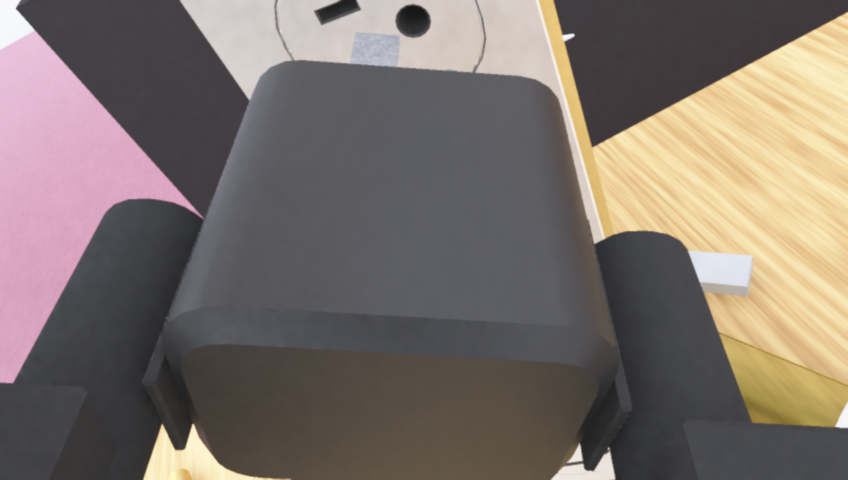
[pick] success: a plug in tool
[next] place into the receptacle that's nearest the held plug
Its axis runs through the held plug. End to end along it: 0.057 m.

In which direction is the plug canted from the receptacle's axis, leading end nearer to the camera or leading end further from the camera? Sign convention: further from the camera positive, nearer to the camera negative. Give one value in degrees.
0
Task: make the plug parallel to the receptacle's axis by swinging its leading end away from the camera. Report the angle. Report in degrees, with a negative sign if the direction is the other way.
0
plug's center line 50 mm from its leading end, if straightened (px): [393, 359]
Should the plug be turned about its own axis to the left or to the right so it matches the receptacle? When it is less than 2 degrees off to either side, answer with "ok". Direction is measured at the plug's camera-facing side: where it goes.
left
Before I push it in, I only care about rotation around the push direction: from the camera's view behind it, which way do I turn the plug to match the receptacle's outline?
Counterclockwise
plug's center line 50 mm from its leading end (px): [393, 359]
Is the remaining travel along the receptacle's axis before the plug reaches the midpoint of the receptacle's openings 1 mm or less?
no
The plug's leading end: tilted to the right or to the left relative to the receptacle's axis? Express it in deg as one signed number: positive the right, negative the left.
0
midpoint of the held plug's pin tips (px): [411, 78]
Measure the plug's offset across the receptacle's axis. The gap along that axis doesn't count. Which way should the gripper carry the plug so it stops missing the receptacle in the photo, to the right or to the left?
It should carry it to the left.
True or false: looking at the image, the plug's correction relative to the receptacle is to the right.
False
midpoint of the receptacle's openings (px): [381, 33]
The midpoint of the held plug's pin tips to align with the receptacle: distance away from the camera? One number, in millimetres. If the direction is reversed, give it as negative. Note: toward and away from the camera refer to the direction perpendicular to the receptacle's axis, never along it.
1.9
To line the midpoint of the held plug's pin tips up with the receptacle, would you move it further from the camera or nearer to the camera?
further
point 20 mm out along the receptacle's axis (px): [372, 99]
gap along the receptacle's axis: 16.2 mm
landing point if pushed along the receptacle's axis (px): [414, 26]
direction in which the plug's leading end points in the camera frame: [0.02, -0.72, 0.70]
